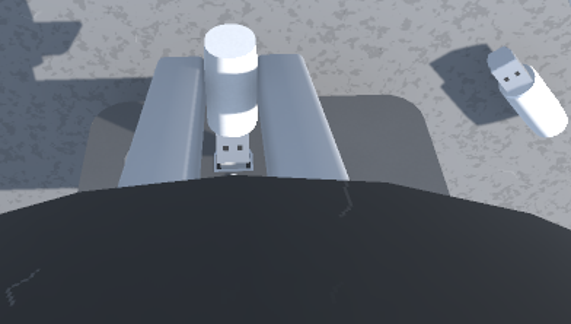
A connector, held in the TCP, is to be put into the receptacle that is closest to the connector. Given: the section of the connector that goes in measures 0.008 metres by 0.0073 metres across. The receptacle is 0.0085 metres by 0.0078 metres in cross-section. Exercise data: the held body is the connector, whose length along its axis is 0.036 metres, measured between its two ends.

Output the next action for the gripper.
It's lined up and straight, so push it straight in.
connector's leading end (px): (233, 152)
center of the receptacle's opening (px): (233, 157)
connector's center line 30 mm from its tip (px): (230, 62)
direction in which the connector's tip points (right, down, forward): [0.01, 0.79, 0.62]
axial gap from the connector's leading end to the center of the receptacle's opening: 2.0 mm
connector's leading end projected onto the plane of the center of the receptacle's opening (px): (233, 157)
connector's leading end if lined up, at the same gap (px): (233, 151)
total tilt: 0.4 deg
